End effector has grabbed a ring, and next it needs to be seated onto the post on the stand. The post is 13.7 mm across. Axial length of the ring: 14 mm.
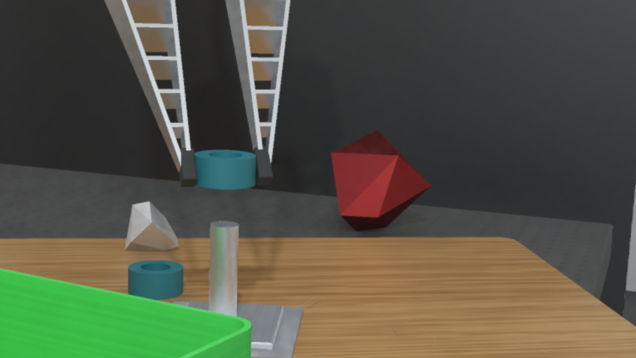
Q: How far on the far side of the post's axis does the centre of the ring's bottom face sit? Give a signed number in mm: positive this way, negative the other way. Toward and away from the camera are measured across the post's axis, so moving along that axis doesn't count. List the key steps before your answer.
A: Leading end at (224, 183), post at (224, 224)
Gap along the axis ≈ 19.8 mm
Pushed straight on, it lands at (223, 224)
Its miss has a component of 0.0 px away from the camera
Scale that way ≈ 0.46 px/mm
Offset = 0.0 / 0.46 = 0.0 mm
Final answer: 0.0
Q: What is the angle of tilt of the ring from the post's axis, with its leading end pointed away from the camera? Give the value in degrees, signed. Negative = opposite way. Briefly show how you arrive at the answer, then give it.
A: If it were straight, the ring would be seen about 79° from end-on
It's seen about 79° from end-on
Its top leans 79 - 79 = 0°
Final answer: 0
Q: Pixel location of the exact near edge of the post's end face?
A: (224, 227)
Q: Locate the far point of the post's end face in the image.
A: (224, 221)
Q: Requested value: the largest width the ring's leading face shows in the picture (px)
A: 62
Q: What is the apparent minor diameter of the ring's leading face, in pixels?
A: 12
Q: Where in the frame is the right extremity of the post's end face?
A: (238, 224)
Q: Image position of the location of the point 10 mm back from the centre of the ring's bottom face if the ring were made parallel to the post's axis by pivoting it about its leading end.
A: (225, 163)
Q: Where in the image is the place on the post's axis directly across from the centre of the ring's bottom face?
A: (225, 184)
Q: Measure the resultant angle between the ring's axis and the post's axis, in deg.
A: 0
